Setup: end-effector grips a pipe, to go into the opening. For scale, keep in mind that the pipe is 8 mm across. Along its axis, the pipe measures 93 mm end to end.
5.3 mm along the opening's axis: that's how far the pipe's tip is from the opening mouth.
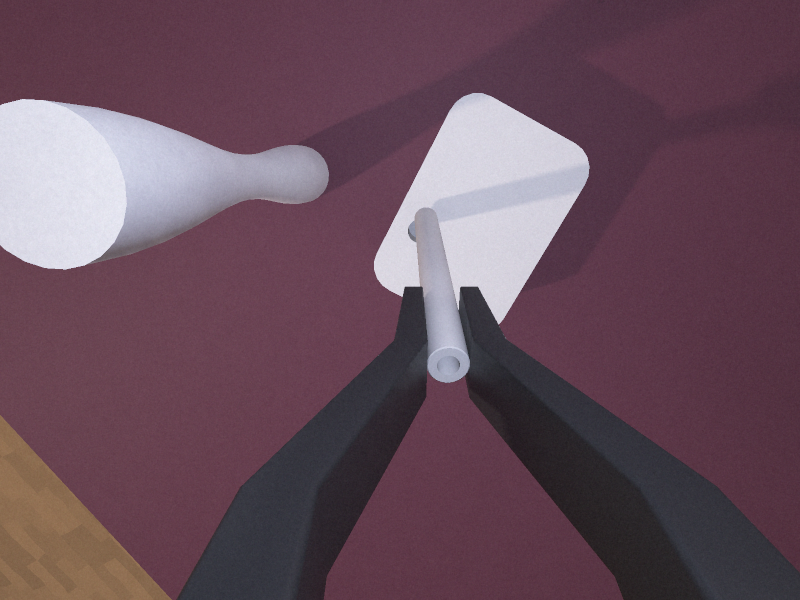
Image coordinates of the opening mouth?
[419, 231]

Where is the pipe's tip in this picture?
[425, 218]

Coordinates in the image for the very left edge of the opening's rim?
[407, 231]

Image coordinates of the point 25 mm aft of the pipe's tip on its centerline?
[429, 242]

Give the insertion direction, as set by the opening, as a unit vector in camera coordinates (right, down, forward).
[0.05, -0.26, 0.96]

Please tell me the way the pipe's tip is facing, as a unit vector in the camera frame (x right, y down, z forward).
[0.00, -0.44, 0.90]

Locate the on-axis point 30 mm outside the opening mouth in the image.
[418, 243]

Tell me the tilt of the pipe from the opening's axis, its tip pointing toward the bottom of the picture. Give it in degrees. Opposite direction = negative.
-11

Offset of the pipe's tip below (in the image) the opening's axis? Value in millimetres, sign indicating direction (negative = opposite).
-5.1

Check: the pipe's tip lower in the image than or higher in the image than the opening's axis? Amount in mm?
5.1 mm higher

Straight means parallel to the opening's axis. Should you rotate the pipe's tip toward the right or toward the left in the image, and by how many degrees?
Toward the right, 3°

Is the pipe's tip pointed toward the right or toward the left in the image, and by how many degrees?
Toward the left, 3°
